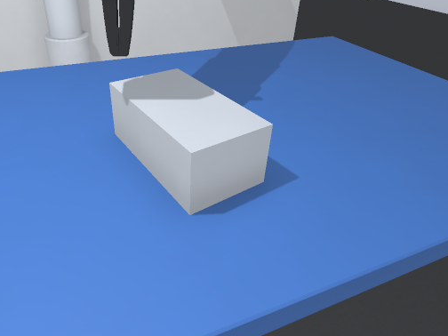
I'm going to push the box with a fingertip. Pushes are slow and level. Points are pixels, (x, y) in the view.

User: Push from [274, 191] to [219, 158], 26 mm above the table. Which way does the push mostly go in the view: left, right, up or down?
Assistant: left

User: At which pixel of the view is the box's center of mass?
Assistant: [182, 129]

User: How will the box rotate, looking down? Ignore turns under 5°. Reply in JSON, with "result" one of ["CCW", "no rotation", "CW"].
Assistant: {"result": "no rotation"}
